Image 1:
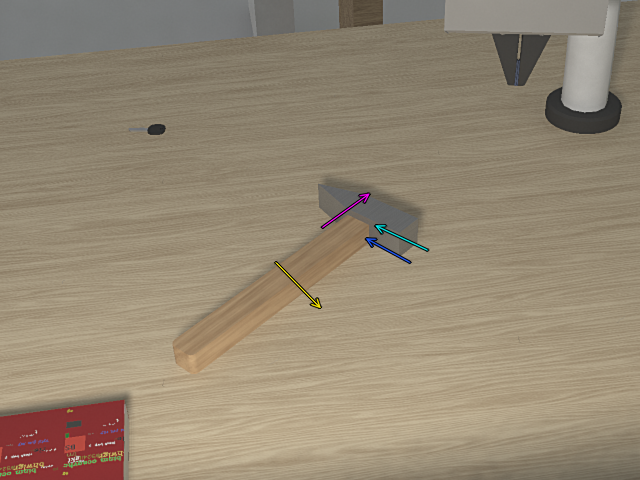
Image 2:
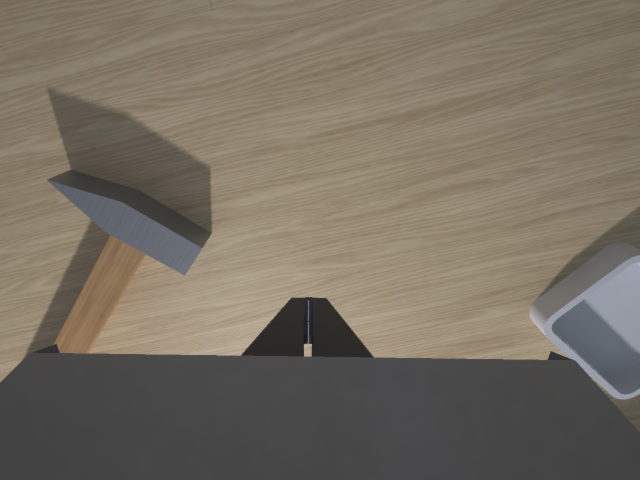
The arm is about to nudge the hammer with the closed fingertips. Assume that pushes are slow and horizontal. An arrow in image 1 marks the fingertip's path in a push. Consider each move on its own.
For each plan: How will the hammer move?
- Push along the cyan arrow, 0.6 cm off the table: It slides, and turns counterclockwise by about 20° (seen from above).
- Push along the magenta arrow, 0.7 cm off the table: It slides, and turns clockwise by about 45° (seen from above).
